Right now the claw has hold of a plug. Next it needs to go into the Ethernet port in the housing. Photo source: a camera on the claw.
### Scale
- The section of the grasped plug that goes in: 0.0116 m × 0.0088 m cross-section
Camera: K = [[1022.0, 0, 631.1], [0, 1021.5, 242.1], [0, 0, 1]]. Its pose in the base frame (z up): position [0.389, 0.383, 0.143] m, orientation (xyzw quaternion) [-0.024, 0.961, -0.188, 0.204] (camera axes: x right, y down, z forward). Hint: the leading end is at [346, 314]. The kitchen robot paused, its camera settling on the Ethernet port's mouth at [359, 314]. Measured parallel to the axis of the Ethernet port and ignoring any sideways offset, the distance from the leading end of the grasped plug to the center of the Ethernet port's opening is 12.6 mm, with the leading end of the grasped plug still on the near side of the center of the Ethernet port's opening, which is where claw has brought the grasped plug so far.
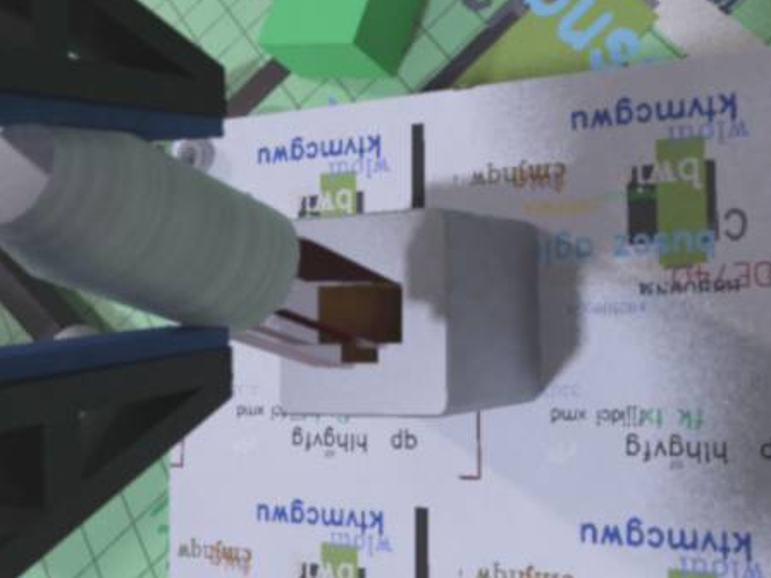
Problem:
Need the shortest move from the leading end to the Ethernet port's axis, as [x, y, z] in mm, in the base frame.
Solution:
[8.2, 0.0, 0.1]
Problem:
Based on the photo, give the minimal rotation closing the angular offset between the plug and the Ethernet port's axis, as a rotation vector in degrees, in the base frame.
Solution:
[-15, 0, 0]
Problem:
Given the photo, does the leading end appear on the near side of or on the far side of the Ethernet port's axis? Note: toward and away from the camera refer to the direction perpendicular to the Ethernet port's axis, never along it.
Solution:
Near side
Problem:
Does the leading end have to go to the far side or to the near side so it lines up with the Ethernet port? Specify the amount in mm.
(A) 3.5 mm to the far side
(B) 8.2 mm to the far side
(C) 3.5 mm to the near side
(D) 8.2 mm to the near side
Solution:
B
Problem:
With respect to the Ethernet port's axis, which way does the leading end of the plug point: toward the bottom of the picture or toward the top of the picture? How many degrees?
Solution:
Down, 15°
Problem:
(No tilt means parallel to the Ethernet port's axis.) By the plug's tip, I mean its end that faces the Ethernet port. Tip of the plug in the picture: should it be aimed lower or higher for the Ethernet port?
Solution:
higher
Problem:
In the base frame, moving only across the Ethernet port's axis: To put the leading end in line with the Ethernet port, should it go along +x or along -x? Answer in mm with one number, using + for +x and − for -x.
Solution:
8.2
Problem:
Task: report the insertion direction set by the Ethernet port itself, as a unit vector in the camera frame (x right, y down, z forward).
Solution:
[0.39, 0.06, 0.92]
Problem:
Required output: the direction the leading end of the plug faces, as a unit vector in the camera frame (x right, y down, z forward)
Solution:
[0.38, 0.32, 0.87]
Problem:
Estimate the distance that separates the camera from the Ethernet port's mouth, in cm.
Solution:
12.2 cm
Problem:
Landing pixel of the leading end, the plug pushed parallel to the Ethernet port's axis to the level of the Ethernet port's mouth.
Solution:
[419, 314]
